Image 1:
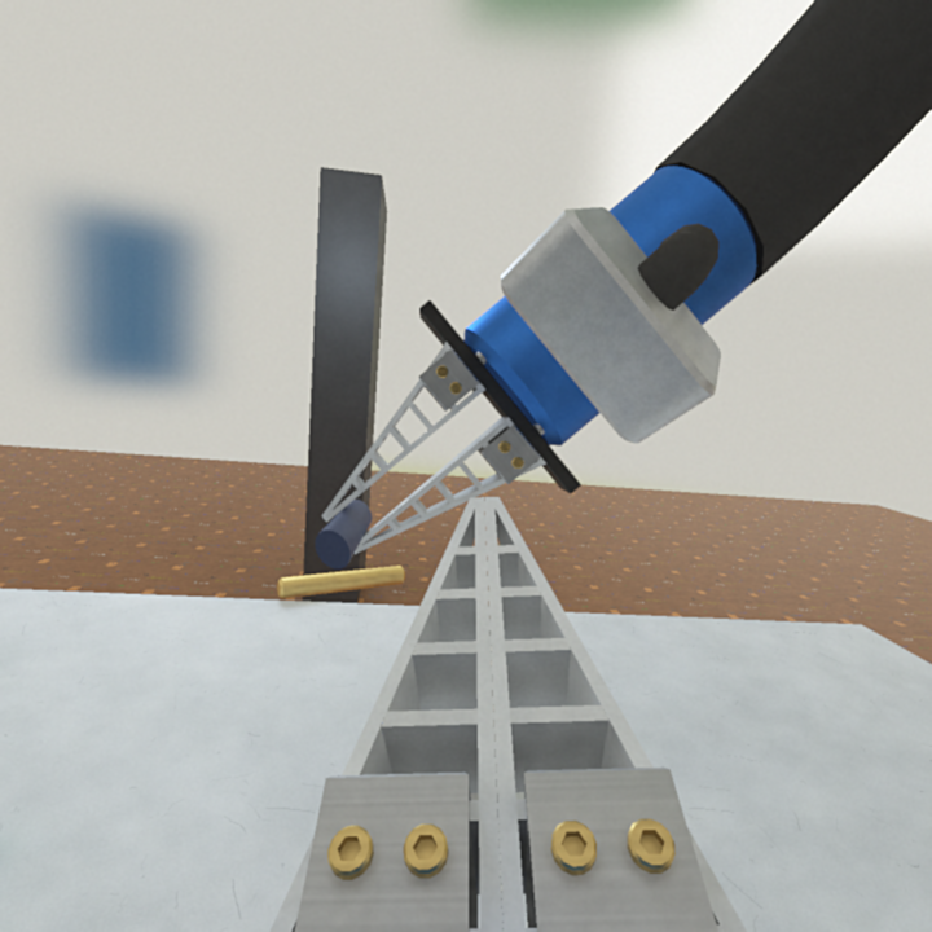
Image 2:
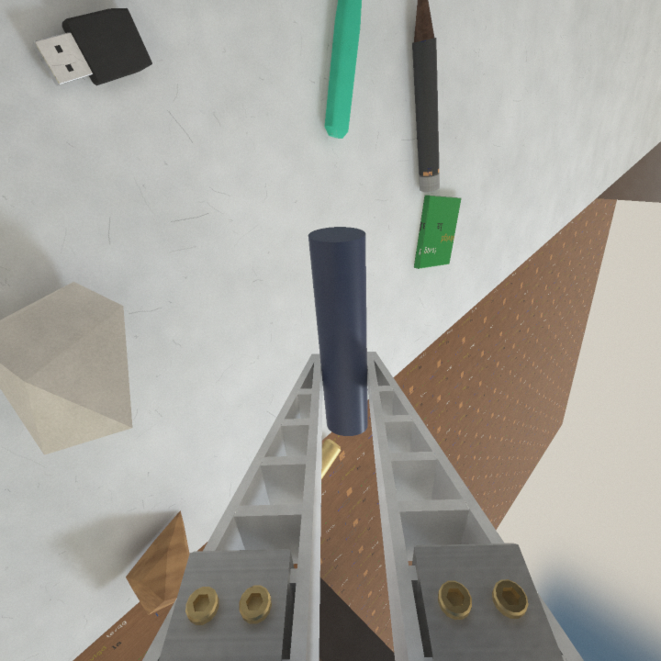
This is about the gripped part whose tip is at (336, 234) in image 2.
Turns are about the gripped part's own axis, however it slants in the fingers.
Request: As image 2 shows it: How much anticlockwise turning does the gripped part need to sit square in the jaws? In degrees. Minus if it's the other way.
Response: 8
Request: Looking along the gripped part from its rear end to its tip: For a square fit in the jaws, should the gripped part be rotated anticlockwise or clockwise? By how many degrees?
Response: clockwise, 8 degrees
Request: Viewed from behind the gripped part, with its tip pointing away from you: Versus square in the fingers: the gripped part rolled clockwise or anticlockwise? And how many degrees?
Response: anticlockwise, 8 degrees
